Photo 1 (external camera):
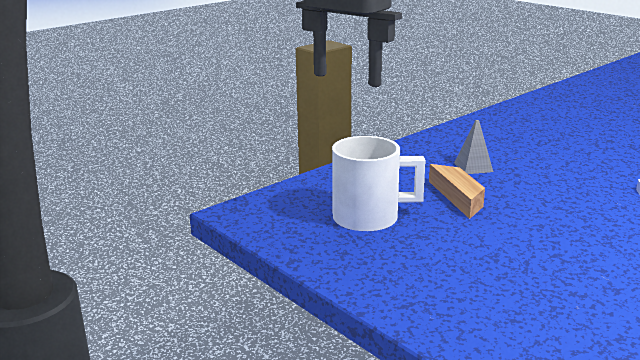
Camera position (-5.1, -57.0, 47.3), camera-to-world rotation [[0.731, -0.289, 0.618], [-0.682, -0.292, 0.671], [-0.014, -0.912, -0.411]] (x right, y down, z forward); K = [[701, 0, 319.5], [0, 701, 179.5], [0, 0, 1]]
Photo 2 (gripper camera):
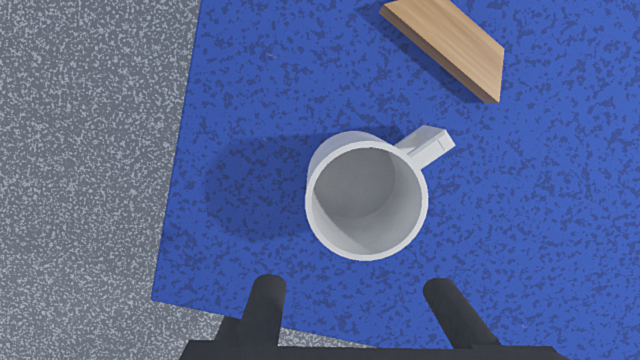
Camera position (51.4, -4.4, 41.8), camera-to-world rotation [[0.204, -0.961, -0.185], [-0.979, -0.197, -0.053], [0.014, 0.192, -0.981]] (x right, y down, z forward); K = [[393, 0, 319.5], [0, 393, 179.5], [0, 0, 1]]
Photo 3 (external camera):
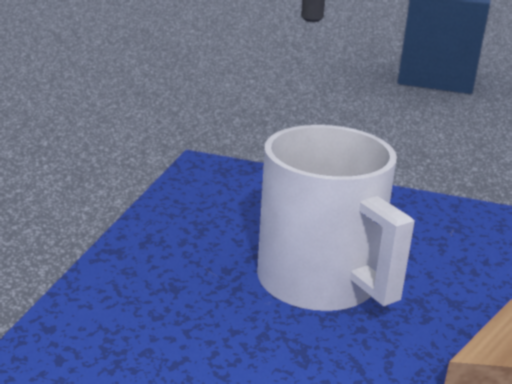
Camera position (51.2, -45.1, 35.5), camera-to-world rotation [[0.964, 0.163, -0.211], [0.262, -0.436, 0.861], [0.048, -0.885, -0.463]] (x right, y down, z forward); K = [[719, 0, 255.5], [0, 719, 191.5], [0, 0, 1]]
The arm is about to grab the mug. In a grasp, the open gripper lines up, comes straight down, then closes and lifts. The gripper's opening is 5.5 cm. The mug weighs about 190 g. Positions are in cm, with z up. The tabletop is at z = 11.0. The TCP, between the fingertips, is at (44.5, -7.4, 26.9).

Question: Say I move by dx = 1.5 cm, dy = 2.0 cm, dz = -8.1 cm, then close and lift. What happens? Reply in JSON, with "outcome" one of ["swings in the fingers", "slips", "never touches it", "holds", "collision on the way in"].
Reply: {"outcome": "holds"}

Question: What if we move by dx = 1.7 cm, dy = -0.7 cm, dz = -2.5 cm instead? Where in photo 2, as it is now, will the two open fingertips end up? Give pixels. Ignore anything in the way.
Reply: (313, 230) and (431, 233)

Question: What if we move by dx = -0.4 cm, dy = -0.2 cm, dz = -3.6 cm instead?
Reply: (294, 260) and (404, 262)
